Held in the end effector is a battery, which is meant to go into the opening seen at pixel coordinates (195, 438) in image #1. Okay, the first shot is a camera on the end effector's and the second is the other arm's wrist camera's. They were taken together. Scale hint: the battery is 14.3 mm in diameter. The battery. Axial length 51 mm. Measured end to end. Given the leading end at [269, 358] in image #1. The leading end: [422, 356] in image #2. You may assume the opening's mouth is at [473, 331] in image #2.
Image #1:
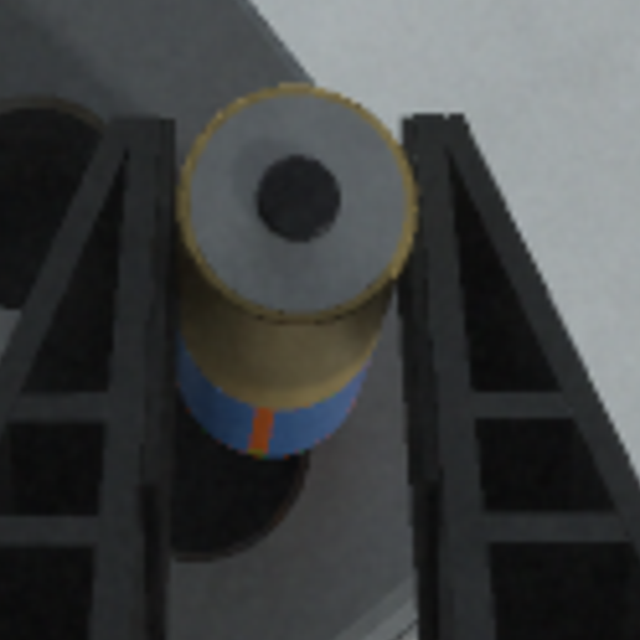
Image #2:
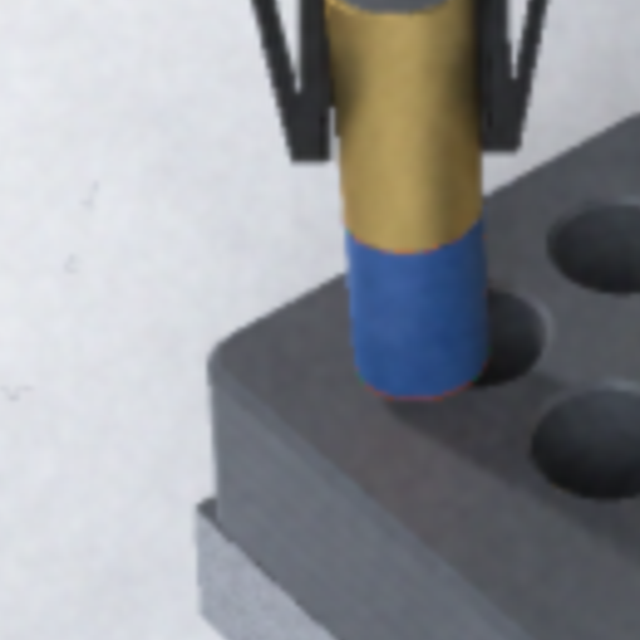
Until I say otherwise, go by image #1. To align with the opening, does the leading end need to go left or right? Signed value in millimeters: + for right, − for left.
-6
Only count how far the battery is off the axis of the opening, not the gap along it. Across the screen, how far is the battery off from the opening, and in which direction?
6 mm to the right
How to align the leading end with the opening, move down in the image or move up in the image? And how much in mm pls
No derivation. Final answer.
Down, 5 mm
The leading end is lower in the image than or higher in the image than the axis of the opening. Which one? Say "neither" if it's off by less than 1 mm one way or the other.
Higher
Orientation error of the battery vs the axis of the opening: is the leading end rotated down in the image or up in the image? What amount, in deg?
Up, 0.7°
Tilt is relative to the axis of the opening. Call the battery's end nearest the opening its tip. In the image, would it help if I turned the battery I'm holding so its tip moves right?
Yes
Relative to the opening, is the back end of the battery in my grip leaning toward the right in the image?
Yes
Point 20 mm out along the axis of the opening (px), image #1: [185, 388]
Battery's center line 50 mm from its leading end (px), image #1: [297, 201]
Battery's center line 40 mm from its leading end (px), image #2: [404, 58]
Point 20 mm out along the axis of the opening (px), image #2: [475, 192]
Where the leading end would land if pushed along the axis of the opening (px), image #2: [422, 370]
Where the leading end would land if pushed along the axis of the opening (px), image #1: [269, 363]
